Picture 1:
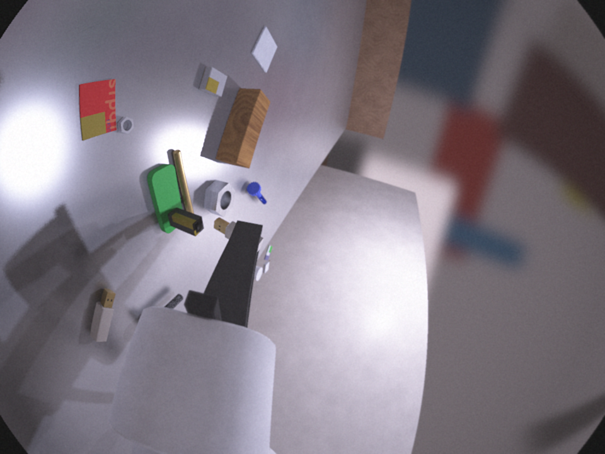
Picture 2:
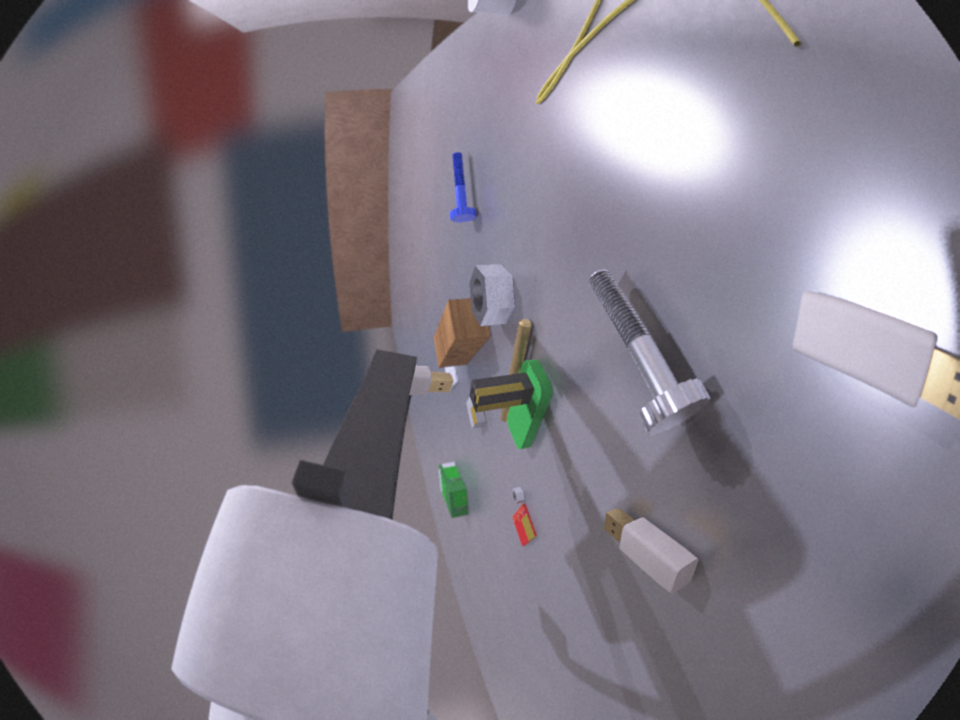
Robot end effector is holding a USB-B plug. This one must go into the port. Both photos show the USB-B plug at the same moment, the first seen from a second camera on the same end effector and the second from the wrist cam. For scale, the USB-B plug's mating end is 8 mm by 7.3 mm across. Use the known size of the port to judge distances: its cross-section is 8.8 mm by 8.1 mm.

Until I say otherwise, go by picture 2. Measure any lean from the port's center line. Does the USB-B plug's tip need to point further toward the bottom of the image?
No

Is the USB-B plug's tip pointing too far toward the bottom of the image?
Yes

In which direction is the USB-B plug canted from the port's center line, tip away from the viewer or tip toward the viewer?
away

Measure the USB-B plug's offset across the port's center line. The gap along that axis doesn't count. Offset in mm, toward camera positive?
-7 mm
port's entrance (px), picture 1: (198, 226)
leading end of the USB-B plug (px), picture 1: (216, 221)
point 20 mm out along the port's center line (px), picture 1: (219, 234)
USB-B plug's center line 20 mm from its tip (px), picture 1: (237, 233)
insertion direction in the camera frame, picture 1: [-0.94, -0.28, 0.18]
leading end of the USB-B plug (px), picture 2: (450, 381)
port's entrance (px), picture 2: (473, 396)
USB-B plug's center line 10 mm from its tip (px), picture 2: (431, 381)
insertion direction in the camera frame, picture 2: [0.95, -0.11, 0.29]
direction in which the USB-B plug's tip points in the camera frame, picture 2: [0.90, 0.05, 0.43]
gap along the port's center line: 9 mm
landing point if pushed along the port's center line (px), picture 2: (467, 379)
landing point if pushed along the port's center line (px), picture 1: (207, 218)
